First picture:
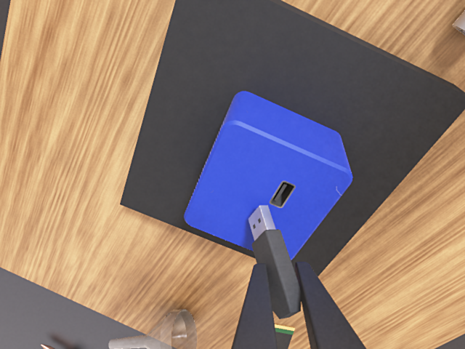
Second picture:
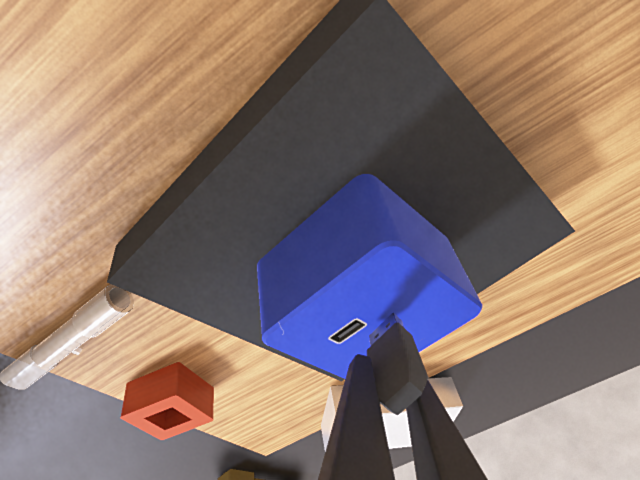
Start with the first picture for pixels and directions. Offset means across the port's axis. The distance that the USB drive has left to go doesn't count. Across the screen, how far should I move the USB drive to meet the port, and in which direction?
10.1 mm to the right
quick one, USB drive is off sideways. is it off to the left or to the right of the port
to the left
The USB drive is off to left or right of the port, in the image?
Left
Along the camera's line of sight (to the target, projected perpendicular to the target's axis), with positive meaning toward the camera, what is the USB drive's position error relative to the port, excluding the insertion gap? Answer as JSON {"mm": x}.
{"mm": -8.2}
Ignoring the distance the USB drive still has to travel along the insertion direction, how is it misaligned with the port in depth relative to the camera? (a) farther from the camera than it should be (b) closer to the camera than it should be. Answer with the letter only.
a
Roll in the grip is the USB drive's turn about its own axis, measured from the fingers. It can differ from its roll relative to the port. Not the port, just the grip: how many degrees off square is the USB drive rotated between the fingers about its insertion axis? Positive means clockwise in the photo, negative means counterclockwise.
23°
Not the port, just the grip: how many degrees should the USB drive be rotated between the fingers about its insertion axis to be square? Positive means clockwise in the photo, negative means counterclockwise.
-23°
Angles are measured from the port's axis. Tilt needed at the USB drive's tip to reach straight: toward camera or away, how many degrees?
Away, 25°
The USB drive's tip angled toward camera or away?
toward
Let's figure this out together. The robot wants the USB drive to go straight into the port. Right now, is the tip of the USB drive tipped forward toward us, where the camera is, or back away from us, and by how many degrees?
Forward toward us, 25 degrees.
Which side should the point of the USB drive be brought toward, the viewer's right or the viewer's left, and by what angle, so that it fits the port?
The viewer's right, 21°
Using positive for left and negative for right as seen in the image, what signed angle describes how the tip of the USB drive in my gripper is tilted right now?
21°
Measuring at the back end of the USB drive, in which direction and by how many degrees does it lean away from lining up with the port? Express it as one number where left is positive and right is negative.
-21°
